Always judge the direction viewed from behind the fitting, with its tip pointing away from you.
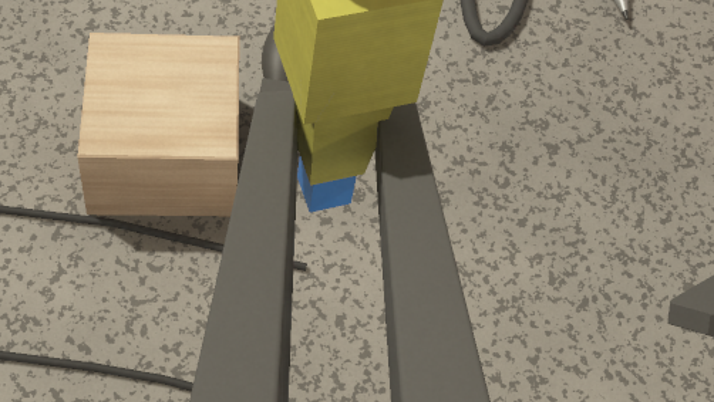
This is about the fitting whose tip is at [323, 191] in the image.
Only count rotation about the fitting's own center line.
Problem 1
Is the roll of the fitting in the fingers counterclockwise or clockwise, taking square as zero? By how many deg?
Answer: 17° counterclockwise

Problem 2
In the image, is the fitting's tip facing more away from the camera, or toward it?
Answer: Away
